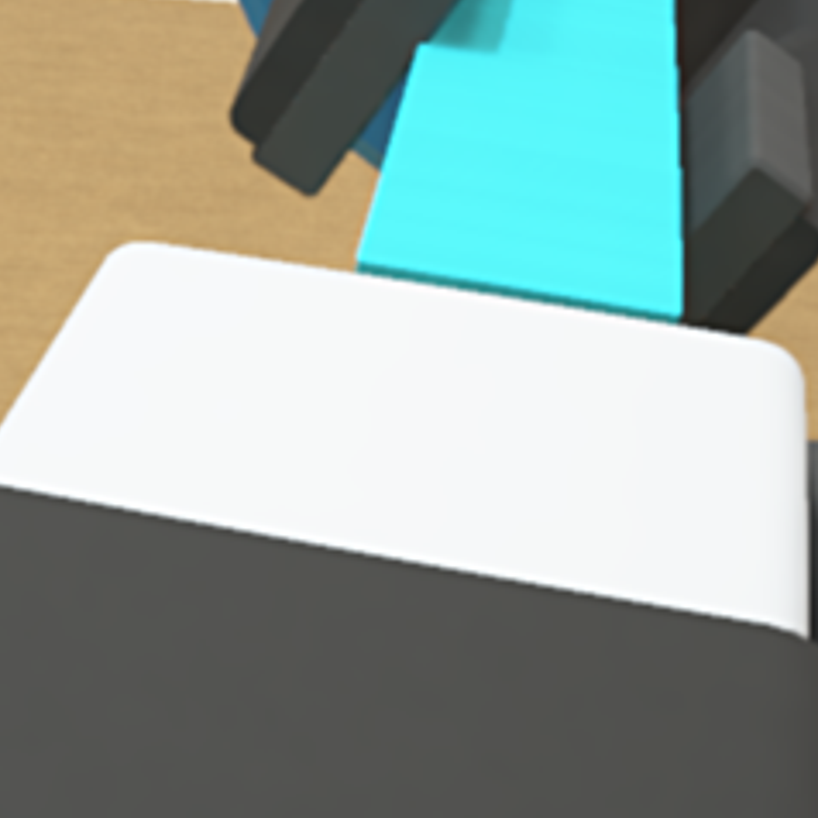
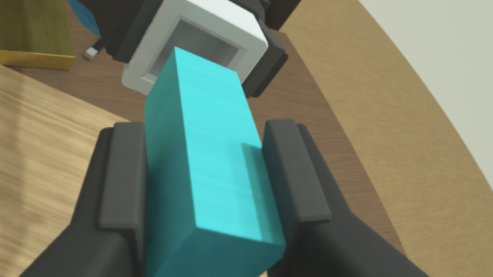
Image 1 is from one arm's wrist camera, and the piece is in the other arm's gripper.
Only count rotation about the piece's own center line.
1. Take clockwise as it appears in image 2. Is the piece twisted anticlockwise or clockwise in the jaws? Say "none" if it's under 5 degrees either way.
clockwise

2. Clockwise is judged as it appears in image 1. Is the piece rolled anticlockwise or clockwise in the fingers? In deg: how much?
anticlockwise, 27 degrees

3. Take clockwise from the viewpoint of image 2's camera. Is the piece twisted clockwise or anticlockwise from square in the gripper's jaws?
clockwise

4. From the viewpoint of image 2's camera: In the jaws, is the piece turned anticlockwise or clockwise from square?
clockwise
